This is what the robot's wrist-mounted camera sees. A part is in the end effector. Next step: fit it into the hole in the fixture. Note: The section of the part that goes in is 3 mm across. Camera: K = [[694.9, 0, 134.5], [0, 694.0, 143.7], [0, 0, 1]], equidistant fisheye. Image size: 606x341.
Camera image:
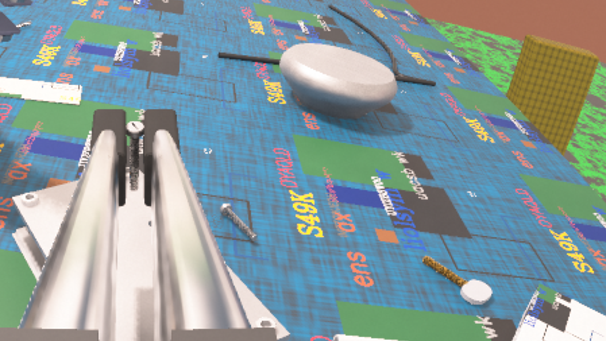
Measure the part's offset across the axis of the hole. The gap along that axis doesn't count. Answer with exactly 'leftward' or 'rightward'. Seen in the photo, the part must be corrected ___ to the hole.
rightward
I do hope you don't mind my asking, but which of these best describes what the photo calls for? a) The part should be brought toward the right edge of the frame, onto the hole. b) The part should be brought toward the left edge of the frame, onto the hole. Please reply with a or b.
a
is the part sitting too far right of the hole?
no
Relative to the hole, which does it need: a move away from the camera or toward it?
away
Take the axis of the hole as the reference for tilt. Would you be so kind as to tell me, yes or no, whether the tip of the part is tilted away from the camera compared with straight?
Yes
